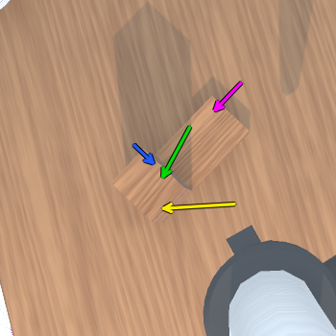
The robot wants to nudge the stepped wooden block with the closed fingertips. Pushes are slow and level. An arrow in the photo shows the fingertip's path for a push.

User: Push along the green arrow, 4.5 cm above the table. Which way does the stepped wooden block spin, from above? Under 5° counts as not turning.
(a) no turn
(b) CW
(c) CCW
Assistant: a
